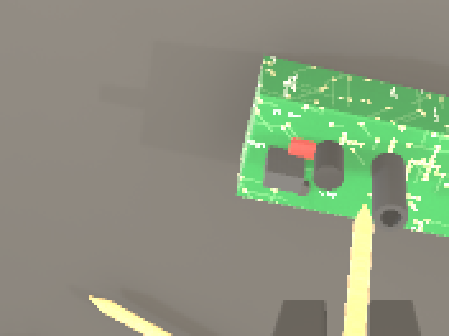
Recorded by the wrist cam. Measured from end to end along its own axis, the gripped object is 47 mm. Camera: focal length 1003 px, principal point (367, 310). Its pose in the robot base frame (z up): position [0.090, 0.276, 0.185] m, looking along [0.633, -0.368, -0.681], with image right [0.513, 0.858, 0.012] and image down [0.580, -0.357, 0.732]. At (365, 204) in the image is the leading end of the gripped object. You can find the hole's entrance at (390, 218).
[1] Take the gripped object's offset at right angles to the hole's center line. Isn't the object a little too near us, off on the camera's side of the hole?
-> Yes
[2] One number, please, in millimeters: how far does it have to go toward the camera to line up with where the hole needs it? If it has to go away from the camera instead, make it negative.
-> -20 mm
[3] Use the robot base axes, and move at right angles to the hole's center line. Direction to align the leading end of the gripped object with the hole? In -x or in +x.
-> +x
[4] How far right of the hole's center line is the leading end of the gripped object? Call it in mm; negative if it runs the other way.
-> -5
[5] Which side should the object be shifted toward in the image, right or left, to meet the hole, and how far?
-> Right, 5 mm
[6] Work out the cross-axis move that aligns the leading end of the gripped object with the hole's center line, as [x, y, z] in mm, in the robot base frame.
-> [20.1, -5.8, 0.0]
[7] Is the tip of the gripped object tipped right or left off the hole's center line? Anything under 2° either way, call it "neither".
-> right
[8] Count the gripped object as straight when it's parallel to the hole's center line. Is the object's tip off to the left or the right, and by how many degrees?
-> The right, 4°
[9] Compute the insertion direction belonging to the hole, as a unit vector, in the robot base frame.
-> [0.00, 0.00, -1.00]
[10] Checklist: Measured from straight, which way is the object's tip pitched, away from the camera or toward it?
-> The tip is pitched 3° toward the camera.
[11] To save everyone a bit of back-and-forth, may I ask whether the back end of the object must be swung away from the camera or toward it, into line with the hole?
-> Toward
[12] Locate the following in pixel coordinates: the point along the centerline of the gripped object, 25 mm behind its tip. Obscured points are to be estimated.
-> (356, 313)
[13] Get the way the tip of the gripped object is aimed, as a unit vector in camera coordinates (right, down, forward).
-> [0.05, -0.77, 0.64]
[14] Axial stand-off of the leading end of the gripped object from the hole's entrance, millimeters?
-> 19 mm
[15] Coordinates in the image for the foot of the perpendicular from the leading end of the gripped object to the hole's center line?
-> (393, 284)
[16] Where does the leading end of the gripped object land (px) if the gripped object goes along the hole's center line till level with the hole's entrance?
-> (364, 138)
